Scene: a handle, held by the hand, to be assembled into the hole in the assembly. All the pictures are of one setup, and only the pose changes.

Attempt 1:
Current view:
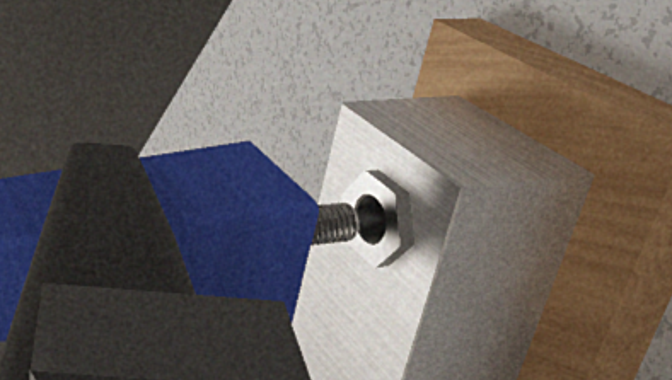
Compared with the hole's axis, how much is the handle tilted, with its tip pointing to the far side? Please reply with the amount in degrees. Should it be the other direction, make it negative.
0

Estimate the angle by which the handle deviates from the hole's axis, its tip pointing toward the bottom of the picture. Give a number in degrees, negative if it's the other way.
0

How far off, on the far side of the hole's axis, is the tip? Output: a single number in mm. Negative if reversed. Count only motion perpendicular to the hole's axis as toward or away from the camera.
0.0

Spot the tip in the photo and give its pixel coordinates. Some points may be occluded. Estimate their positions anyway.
[347, 221]

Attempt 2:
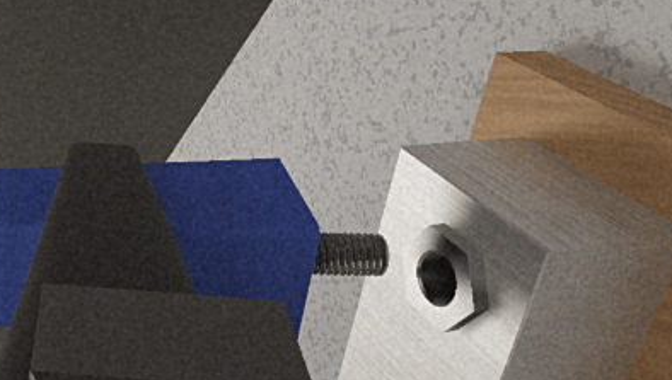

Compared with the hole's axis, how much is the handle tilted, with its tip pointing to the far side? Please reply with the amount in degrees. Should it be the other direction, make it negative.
-12

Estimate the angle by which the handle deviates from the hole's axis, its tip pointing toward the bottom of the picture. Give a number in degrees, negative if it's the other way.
8

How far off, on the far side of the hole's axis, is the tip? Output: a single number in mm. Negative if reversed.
3.7

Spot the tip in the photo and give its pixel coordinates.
[380, 255]

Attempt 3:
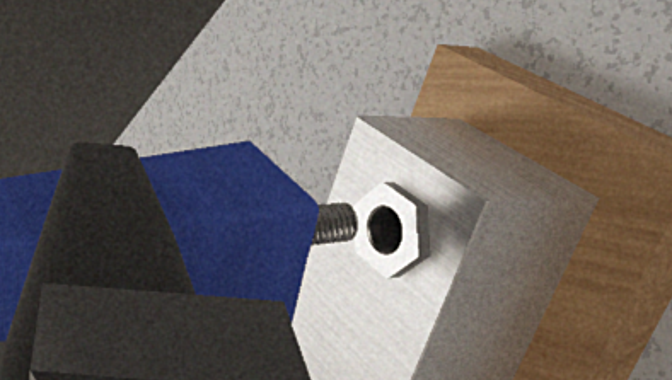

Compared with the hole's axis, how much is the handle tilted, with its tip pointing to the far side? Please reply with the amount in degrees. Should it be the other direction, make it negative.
-7

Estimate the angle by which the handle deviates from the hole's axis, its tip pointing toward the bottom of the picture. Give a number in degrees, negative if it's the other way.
-3

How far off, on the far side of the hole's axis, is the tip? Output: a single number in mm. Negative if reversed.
-0.9

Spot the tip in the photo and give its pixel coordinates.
[347, 221]

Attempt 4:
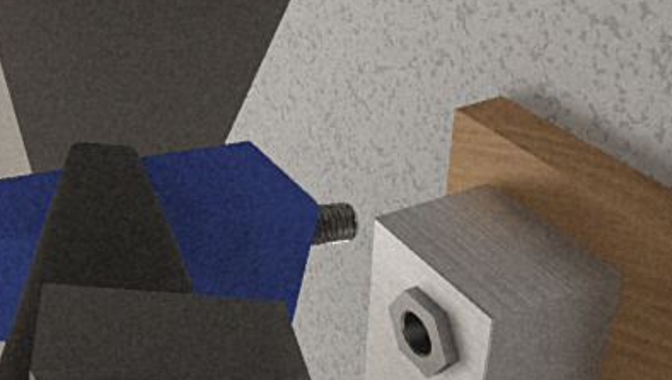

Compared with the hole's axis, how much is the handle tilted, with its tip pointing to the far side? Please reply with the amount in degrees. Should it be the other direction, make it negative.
9

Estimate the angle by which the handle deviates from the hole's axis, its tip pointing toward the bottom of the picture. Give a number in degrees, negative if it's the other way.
8

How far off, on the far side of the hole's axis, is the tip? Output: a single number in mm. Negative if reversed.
-19.3

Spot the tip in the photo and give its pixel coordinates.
[347, 221]

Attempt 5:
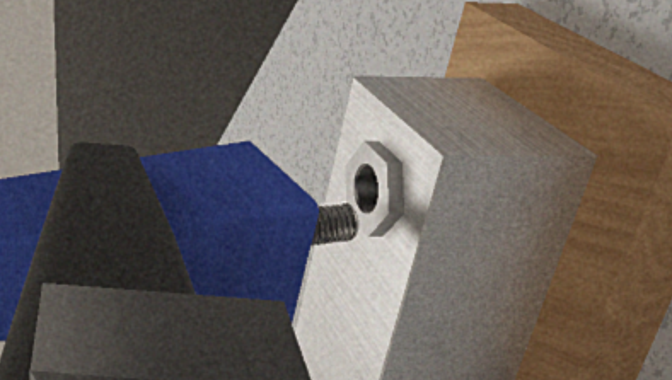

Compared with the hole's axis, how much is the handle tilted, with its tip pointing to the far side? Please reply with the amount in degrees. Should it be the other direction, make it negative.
9

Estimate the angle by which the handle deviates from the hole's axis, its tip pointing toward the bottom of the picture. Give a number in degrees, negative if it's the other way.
-4

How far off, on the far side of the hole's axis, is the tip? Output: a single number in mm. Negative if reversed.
-2.9

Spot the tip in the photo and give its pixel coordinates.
[347, 221]

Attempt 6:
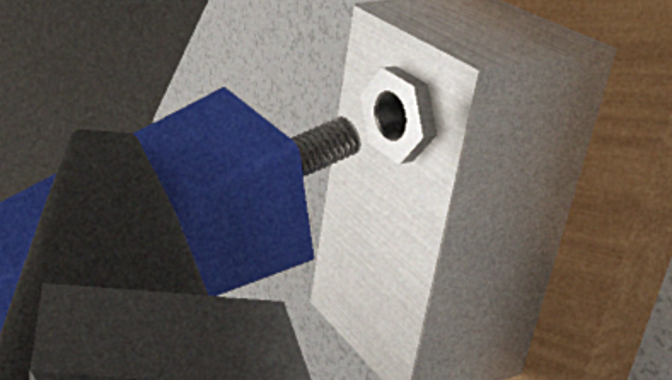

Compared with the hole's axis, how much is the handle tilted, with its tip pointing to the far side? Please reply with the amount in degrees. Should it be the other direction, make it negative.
-7

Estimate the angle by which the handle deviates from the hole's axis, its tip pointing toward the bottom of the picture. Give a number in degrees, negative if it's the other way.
-13

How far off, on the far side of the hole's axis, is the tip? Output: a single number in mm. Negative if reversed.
-3.9

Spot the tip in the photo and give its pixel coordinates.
[349, 134]

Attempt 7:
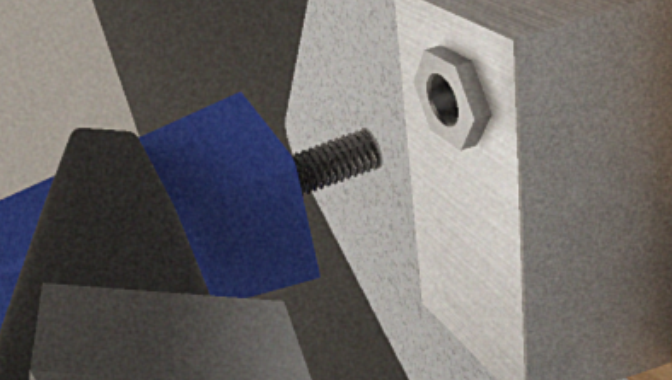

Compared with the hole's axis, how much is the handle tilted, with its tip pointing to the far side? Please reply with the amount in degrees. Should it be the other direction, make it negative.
-5

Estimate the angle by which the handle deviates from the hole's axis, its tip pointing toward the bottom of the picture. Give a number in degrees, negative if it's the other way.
-3

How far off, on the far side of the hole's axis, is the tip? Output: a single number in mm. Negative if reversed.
-1.6

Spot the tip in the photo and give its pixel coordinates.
[373, 147]

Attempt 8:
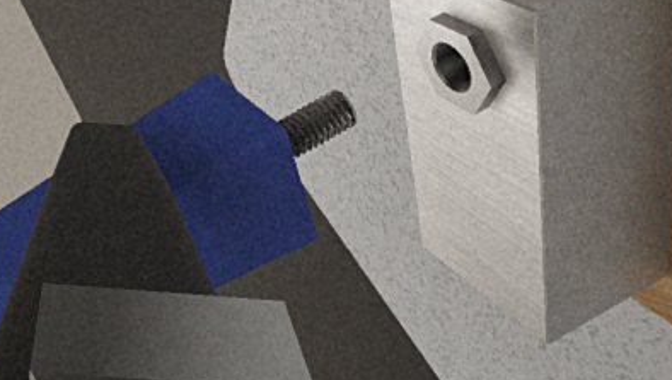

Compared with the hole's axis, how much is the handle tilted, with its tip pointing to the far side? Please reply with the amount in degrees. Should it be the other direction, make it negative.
-2

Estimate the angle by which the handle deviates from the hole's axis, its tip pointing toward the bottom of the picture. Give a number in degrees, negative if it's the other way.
-2

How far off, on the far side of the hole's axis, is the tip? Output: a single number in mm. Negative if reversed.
5.3

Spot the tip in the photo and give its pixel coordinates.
[345, 106]
